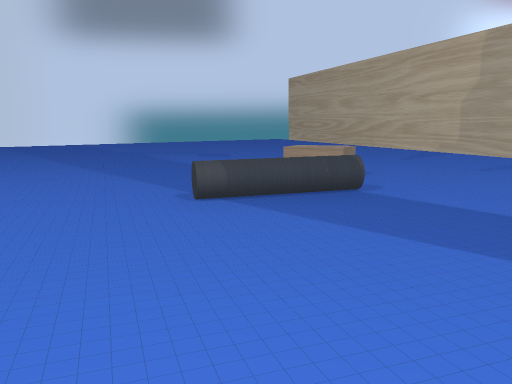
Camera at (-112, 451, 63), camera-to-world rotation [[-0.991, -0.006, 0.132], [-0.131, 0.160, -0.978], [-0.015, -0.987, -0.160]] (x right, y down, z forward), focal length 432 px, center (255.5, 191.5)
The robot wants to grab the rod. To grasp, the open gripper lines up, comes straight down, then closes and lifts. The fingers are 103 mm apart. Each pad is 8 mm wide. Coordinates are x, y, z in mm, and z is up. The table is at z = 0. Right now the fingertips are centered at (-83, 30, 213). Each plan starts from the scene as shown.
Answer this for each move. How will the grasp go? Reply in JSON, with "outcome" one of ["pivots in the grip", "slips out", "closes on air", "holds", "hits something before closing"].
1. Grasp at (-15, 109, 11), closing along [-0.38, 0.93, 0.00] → {"outcome": "holds"}
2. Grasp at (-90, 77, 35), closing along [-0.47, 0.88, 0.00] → {"outcome": "closes on air"}
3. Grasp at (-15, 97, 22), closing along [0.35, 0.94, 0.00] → {"outcome": "slips out"}
